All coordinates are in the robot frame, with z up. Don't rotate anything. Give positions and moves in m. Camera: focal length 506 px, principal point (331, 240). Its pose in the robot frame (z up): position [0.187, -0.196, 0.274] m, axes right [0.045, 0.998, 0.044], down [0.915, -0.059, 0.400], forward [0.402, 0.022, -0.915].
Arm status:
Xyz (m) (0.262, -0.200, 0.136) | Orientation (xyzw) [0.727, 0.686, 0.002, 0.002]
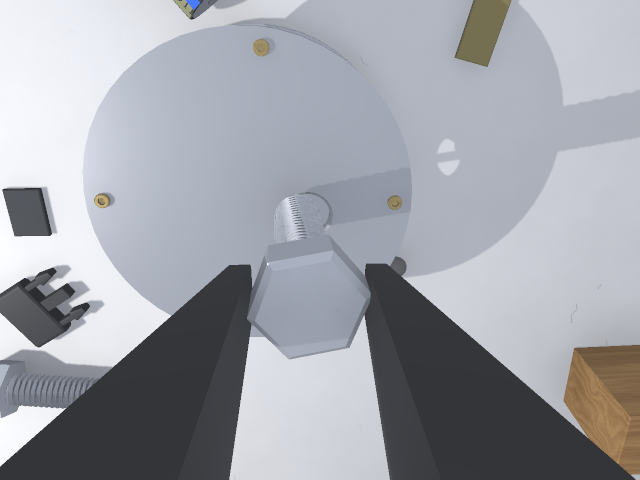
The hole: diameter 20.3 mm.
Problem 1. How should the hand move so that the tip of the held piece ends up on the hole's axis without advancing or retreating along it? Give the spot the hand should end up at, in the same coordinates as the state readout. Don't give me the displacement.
(0.265, -0.196, 0.136)
